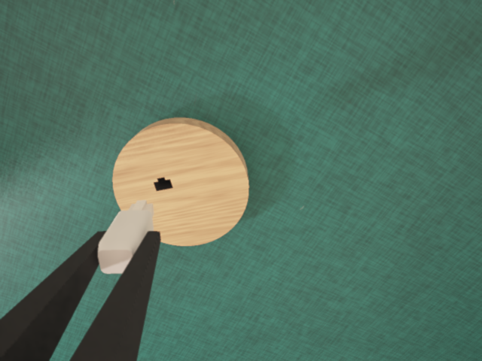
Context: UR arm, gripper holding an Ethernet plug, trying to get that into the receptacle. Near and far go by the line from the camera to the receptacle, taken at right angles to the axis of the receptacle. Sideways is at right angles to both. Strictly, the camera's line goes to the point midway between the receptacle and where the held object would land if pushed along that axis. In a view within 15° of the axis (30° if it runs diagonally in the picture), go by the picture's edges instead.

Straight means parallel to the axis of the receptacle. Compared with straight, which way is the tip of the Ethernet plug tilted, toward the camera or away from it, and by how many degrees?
Away from the camera, 2°

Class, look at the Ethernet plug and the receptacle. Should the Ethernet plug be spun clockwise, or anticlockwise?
anticlockwise
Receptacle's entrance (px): [163, 185]
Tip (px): [143, 208]
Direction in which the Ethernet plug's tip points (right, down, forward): [-0.04, -0.39, 0.92]
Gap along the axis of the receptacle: 37.7 mm
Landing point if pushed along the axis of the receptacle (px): [158, 181]
